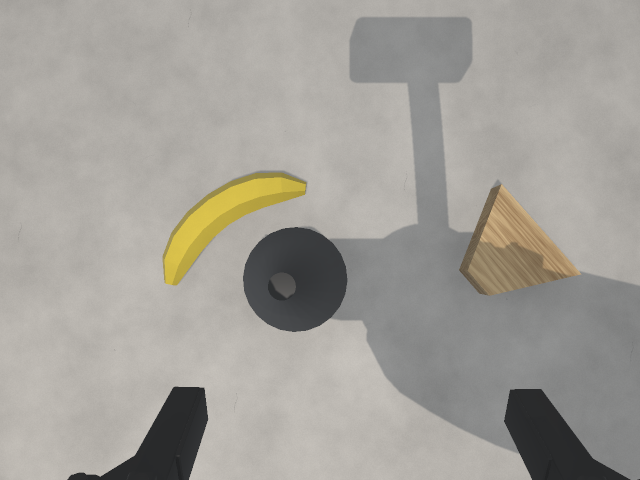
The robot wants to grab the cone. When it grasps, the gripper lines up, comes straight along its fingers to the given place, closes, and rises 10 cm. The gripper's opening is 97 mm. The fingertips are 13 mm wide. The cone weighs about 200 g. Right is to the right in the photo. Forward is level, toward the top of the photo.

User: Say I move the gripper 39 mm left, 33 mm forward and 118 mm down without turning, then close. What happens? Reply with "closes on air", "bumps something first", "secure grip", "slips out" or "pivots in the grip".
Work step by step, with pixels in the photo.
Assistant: Open fingertips: [193, 284] and [359, 284]
Their height above the table: 87 mm
Way in: clear.
The fingers overlap it by 22 mm from their tips.
Width at the pads: 27 mm
Once gripped, the pads press on it about 20° from head-on.
Weight: about 200 g
Center of mass: [292, 280]
The pads can hold that.
Answer: secure grip

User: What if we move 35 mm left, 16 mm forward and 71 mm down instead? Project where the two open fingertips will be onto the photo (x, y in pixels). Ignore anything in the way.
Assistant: [172, 323] and [374, 324]

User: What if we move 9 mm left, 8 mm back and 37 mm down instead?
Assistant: [206, 394] and [447, 396]
